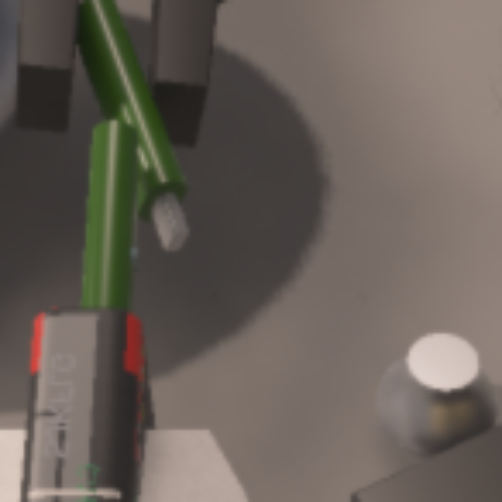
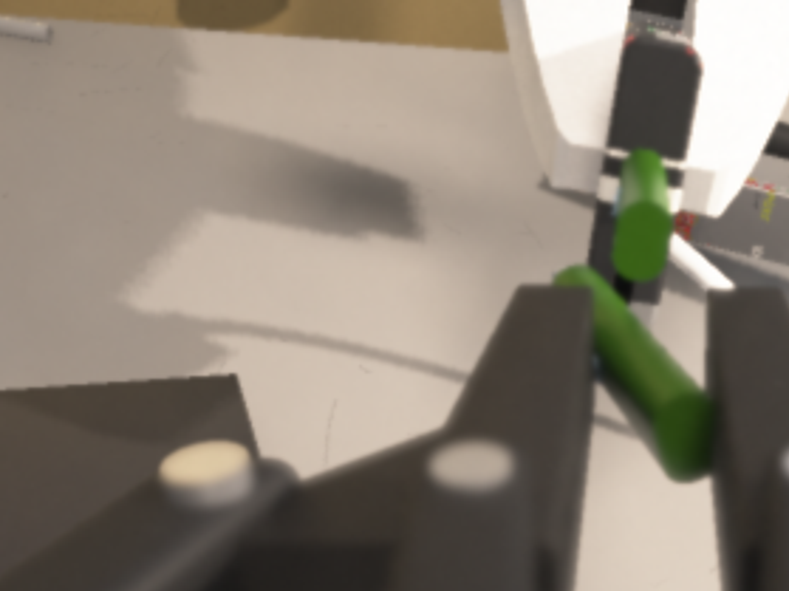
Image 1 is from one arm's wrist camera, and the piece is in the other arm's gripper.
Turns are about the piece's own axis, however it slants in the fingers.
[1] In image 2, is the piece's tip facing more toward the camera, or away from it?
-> away
